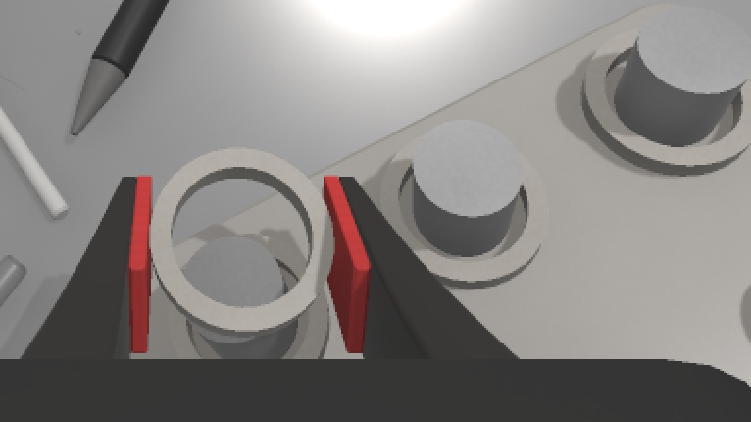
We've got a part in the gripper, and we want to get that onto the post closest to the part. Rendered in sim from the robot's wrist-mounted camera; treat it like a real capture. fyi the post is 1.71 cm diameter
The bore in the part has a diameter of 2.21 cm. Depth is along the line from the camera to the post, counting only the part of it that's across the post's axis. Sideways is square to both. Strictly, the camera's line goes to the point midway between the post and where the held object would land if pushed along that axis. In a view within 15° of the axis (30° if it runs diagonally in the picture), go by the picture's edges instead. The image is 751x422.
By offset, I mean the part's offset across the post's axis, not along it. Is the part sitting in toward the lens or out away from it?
out
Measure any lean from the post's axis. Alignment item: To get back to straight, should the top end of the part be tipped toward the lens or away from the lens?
The top end should be tipped 8° away from the lens.
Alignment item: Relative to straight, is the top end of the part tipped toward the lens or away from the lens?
The top end is tipped 8° toward the lens.
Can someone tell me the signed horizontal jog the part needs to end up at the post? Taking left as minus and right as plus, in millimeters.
-4.8 mm
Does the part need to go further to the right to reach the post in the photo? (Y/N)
N
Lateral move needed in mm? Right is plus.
-4.8 mm
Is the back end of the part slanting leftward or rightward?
It slants rightward.
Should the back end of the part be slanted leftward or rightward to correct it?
It should be slanted leftward.
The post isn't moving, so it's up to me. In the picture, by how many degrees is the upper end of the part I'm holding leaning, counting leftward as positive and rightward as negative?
-11°
